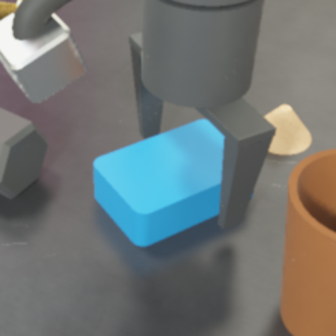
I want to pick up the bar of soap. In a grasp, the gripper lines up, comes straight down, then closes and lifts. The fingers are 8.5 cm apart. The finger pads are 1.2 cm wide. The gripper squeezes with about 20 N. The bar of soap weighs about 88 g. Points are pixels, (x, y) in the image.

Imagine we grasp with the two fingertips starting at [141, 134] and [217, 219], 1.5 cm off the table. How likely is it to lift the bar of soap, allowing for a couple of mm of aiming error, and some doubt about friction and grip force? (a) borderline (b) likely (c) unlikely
b
